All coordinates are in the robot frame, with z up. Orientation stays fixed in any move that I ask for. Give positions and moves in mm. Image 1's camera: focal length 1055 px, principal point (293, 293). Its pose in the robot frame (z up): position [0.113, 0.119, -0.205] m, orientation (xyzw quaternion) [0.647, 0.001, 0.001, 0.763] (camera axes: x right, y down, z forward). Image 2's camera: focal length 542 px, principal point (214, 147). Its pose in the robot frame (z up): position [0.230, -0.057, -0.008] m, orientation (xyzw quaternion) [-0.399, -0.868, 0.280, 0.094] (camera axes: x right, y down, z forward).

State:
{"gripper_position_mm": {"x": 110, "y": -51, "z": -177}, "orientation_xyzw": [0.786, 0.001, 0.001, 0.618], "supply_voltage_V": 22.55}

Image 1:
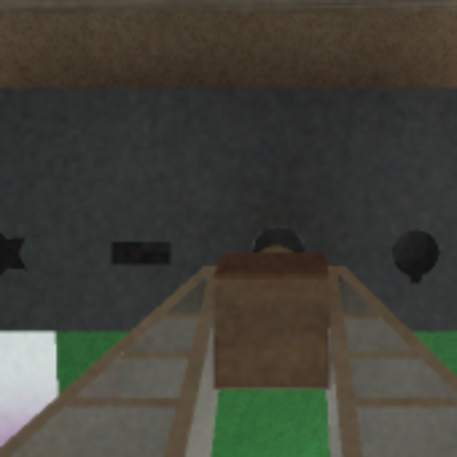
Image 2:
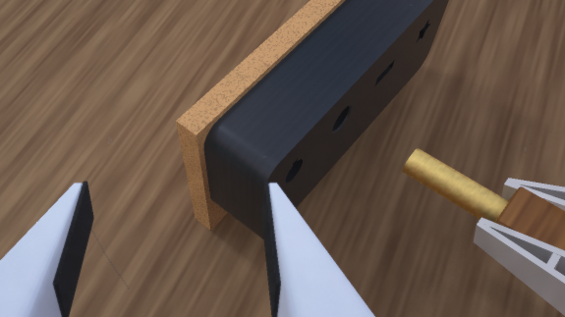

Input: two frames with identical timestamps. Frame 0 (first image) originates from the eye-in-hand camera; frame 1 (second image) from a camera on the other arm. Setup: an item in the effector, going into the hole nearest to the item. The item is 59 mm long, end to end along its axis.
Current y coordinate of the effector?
-51 mm
